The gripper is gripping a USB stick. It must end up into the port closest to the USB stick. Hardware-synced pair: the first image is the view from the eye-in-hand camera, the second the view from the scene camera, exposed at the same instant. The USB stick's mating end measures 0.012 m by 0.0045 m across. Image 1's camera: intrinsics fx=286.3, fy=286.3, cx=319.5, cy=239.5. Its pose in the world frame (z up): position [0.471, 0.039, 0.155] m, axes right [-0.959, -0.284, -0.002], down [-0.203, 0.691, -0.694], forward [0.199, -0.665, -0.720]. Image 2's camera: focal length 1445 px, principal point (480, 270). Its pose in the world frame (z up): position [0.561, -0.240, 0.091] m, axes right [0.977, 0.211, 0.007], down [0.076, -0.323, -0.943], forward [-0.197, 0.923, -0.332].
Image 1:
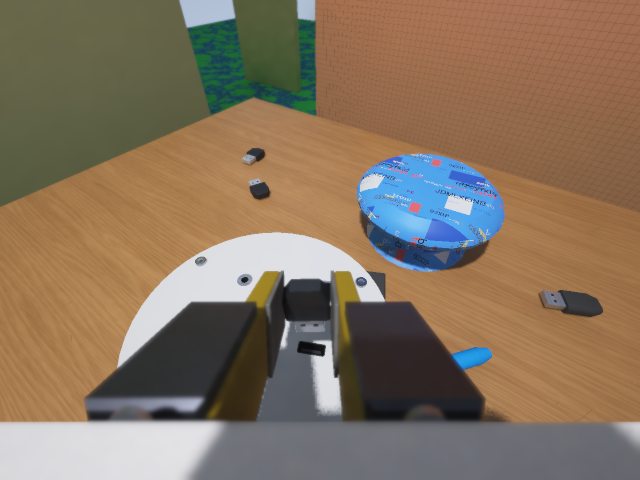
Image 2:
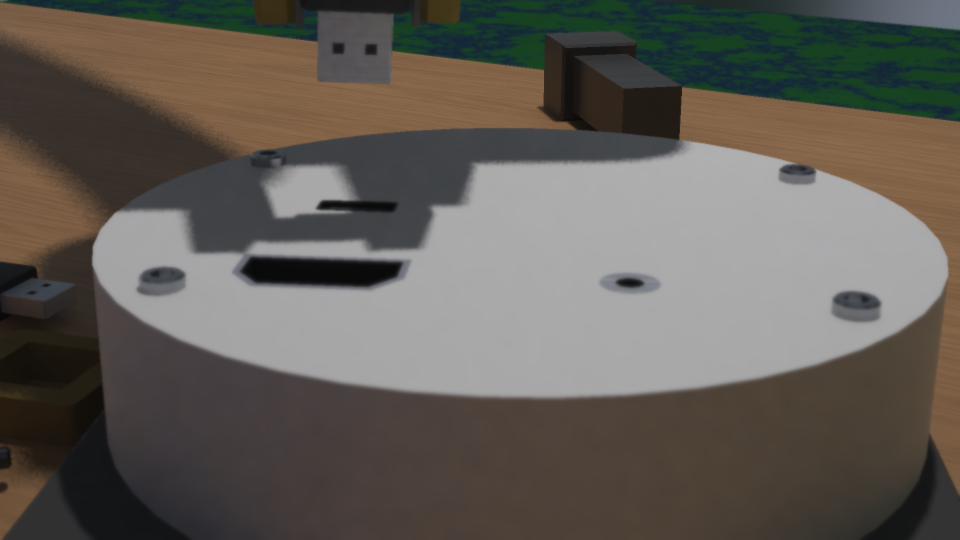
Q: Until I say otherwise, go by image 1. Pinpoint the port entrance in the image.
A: (311, 348)
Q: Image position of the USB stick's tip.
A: (310, 327)
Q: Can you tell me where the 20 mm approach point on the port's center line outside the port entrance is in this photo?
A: (310, 329)
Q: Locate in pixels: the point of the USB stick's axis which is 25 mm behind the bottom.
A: (305, 292)
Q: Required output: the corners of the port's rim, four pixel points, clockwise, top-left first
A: (299, 341), (325, 345), (323, 356), (297, 351)
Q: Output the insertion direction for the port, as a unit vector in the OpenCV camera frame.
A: [0.00, 0.69, 0.72]
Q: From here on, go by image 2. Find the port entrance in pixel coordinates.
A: (357, 206)
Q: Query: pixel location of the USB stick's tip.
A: (354, 80)
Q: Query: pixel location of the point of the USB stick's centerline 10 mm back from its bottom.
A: (355, 19)
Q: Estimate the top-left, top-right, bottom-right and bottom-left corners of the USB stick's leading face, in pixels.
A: (317, 75), (390, 77), (390, 84), (316, 82)
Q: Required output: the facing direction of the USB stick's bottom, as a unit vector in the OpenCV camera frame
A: [-0.05, 0.93, 0.37]
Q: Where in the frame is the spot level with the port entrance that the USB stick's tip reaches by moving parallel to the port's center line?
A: (356, 206)
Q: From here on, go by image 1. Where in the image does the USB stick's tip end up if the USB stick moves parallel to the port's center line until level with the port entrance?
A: (311, 348)
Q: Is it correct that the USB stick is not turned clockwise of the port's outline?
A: Yes
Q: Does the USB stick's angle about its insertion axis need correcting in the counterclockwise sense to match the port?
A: No.
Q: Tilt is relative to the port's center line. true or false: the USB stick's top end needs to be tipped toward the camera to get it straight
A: true
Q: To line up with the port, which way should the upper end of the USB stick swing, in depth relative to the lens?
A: Toward the lens
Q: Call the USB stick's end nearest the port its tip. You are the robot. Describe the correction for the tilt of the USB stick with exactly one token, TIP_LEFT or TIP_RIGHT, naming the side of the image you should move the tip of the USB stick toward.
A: TIP_LEFT
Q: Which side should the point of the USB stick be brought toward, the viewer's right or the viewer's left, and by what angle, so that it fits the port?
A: The viewer's left, 2°
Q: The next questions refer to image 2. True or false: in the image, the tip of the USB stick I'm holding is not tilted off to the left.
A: False
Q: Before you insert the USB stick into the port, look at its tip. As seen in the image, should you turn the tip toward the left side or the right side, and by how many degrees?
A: The right side, 3 degrees
